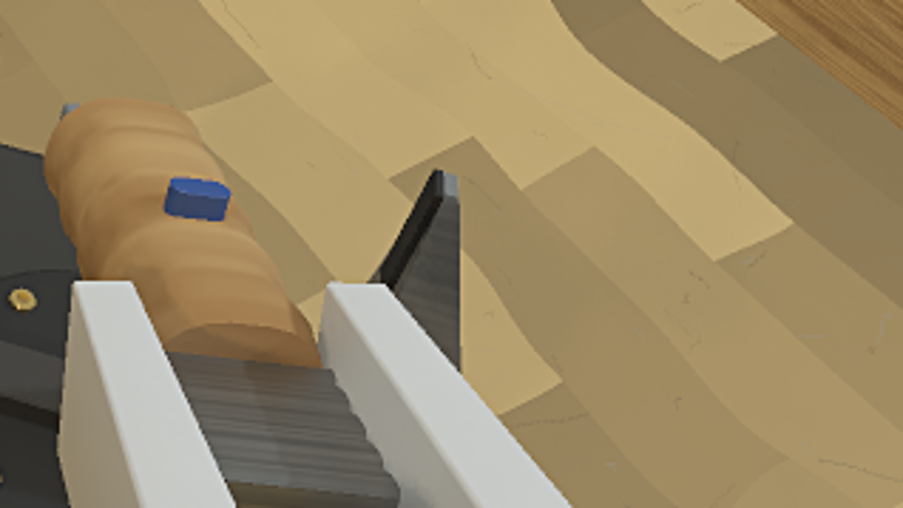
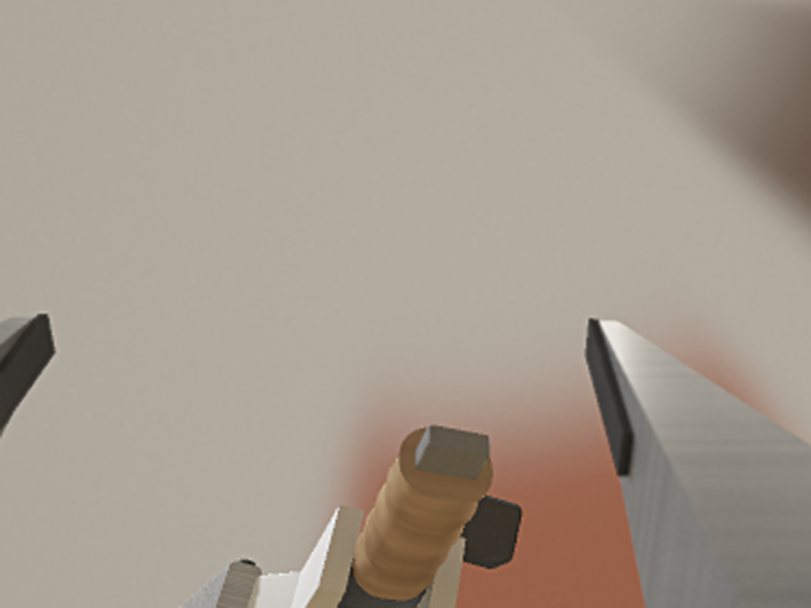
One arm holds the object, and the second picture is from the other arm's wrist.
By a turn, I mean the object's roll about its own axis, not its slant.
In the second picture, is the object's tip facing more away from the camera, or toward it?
toward
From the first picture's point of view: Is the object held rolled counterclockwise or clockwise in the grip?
clockwise
